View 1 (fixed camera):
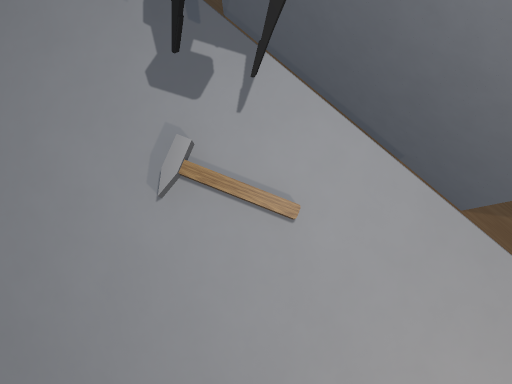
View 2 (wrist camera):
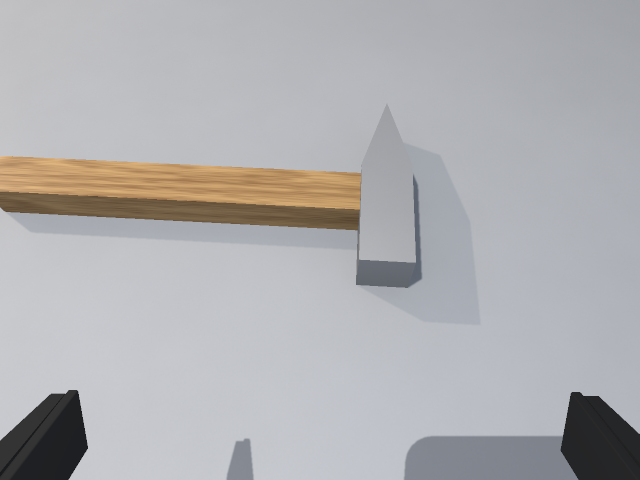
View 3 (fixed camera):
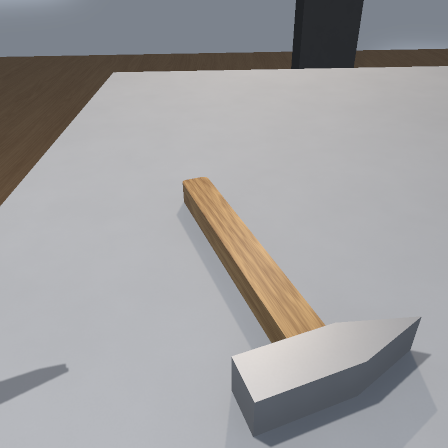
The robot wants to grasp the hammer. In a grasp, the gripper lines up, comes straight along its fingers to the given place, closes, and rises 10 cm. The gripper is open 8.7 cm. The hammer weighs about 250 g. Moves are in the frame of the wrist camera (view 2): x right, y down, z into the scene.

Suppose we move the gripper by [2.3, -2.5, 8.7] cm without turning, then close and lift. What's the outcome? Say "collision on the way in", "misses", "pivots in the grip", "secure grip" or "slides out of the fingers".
misses
